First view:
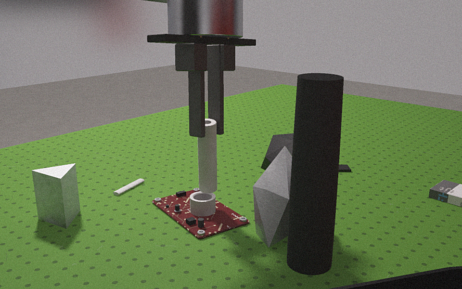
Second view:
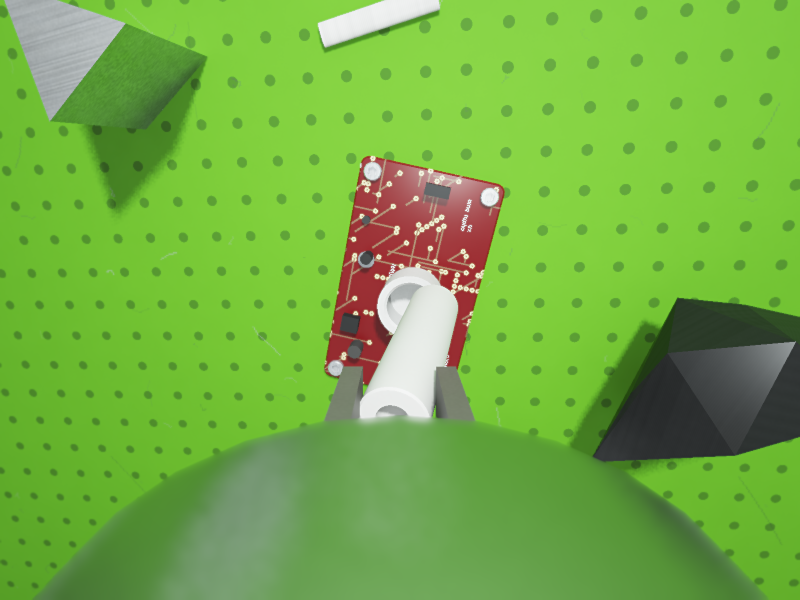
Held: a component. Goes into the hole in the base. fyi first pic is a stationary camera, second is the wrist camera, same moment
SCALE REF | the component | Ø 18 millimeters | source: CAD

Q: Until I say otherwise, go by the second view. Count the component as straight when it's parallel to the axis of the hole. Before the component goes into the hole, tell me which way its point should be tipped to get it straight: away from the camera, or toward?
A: Away
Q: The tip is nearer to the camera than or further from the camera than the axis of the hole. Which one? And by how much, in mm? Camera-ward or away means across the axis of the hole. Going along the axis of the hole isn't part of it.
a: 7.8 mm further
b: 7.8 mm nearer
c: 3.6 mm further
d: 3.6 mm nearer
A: d
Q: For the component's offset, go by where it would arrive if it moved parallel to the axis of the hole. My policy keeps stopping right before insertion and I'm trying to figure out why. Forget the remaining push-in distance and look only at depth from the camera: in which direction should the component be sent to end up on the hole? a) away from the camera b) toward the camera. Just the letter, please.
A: a
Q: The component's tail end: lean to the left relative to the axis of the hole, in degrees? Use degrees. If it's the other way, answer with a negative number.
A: 5
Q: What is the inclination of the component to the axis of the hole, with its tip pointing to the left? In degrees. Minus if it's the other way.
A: -5
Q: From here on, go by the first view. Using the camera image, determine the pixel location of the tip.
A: (208, 188)
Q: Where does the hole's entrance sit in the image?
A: (202, 196)
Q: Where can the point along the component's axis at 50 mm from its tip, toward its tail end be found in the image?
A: (207, 142)
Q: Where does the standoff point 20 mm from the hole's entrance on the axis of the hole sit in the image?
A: (202, 177)
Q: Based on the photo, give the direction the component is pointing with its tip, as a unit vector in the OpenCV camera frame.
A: [-0.01, 0.90, 0.44]
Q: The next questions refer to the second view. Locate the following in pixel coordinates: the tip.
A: (433, 307)
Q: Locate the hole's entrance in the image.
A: (409, 307)
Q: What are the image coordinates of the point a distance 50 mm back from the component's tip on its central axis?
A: (408, 376)
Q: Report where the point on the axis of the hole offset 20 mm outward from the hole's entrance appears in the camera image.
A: (405, 325)
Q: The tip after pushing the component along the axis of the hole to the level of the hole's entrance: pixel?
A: (434, 303)
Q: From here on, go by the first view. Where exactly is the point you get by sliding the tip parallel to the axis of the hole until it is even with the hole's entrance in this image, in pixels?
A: (208, 193)
